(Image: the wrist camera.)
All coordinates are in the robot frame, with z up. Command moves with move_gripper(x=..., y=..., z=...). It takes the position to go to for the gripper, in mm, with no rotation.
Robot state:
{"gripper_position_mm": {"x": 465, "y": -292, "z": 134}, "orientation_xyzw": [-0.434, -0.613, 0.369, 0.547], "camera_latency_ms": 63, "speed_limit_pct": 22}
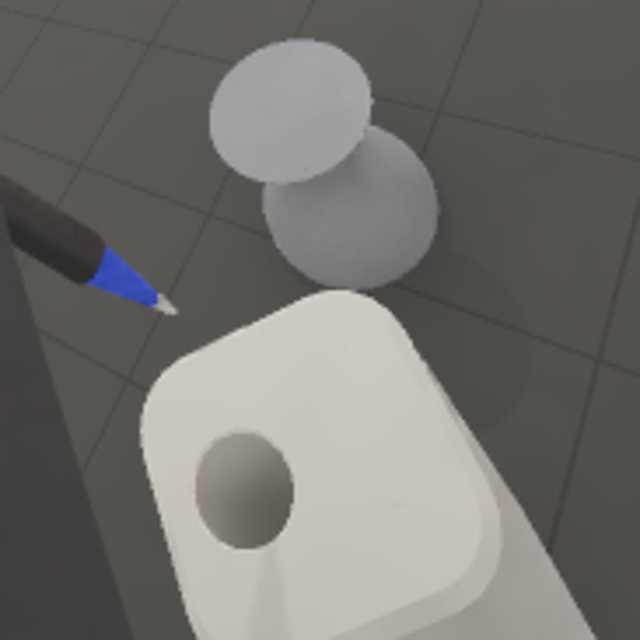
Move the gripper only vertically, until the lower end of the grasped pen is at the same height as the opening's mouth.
move_gripper(x=465, y=-292, z=114)
